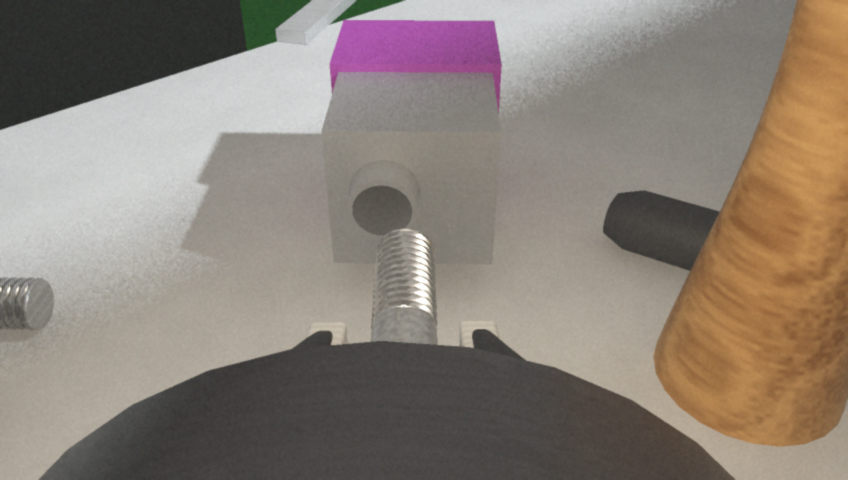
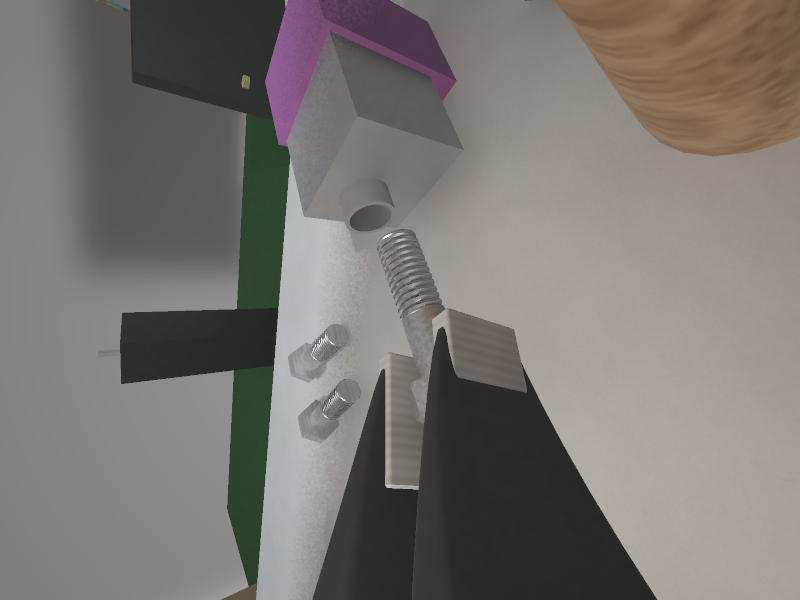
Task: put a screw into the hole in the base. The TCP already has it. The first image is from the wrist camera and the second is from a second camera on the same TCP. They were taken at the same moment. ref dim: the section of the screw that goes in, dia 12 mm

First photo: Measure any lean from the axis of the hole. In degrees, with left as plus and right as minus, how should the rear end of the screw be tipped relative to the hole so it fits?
+1.9°
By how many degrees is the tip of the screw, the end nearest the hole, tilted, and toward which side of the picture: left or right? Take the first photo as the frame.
1.9° to the left
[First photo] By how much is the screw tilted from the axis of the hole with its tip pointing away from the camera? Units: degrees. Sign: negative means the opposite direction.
-0.5
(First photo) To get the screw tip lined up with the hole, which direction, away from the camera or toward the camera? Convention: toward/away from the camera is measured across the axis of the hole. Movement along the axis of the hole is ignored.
toward
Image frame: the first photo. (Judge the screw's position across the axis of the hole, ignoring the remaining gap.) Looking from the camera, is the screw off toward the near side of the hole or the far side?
Far side
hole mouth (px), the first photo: (382, 211)
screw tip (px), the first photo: (405, 250)
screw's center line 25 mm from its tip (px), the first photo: (404, 336)
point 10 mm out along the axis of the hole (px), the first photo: (378, 238)
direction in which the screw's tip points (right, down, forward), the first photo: [-0.01, -0.59, 0.81]
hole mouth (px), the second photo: (370, 218)
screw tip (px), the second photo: (396, 240)
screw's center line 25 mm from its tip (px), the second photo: (425, 321)
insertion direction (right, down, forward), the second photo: [-0.28, -0.89, 0.36]
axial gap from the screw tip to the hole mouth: 11.5 mm
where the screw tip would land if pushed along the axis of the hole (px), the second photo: (385, 208)
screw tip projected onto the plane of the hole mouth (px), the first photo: (407, 219)
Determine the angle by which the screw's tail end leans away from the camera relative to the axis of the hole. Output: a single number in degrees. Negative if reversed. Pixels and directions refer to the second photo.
-0.9
